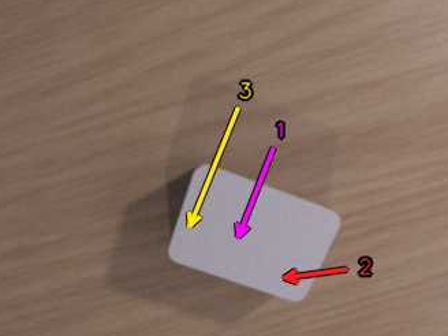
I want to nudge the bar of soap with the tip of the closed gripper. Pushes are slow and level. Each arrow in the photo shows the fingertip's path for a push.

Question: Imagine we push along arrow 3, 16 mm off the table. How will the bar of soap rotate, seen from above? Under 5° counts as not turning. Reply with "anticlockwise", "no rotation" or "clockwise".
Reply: anticlockwise
